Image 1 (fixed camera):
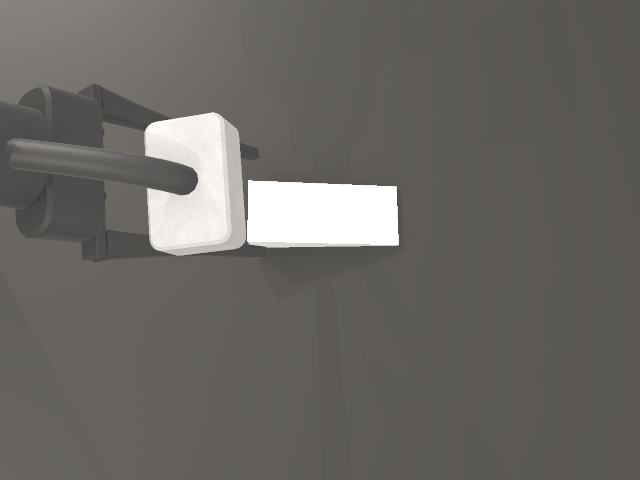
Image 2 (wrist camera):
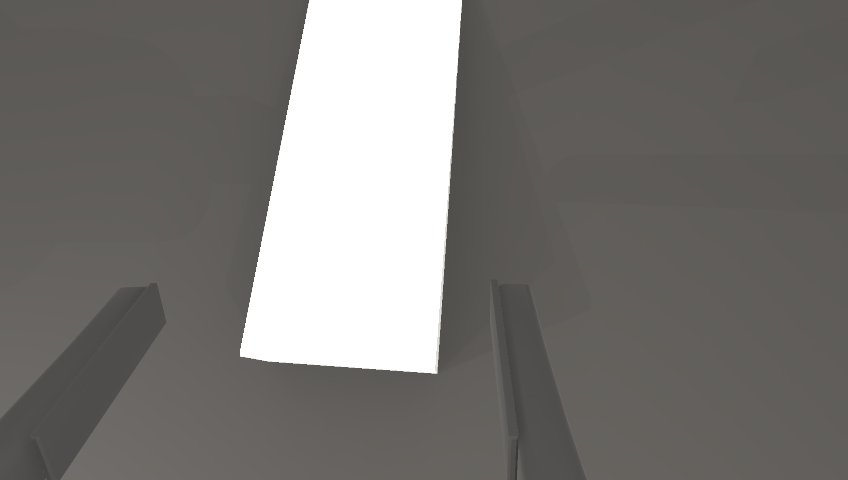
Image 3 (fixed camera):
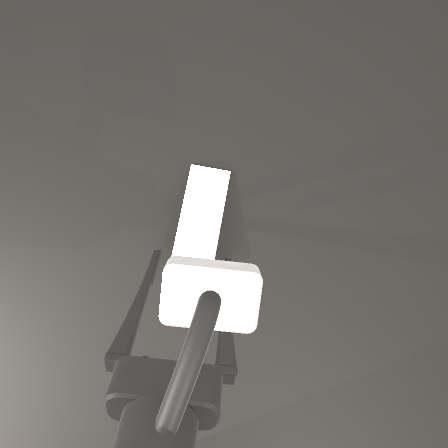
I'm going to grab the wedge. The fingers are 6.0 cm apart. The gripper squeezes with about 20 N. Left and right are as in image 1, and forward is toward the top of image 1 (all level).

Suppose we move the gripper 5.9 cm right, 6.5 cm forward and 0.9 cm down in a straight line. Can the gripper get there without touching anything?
Yes.
